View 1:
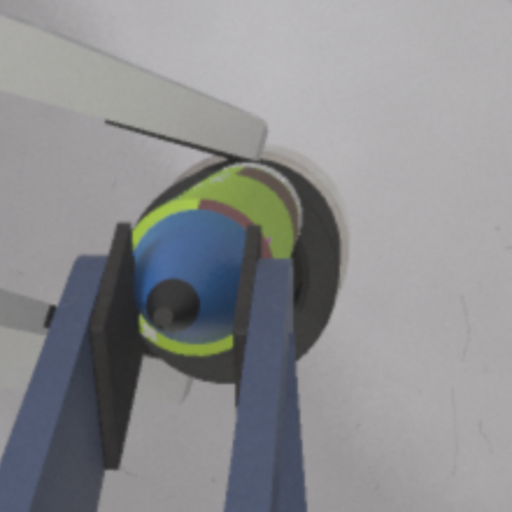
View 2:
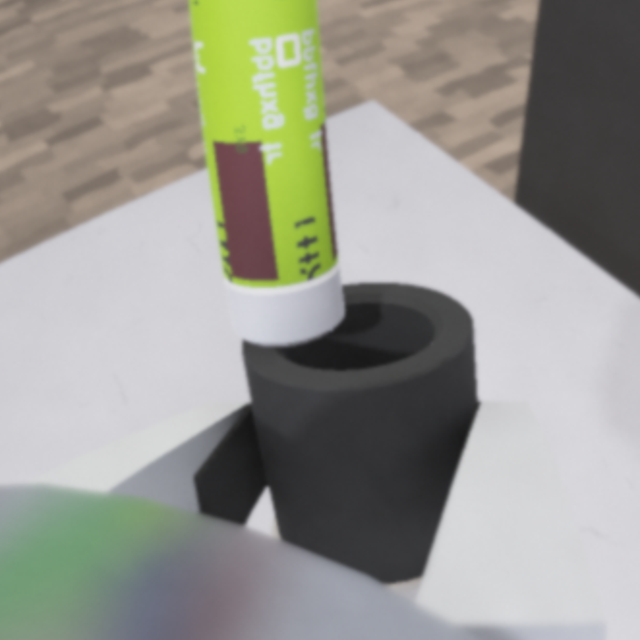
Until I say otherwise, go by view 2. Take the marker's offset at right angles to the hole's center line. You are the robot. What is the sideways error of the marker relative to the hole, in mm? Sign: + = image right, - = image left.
-10.1 mm
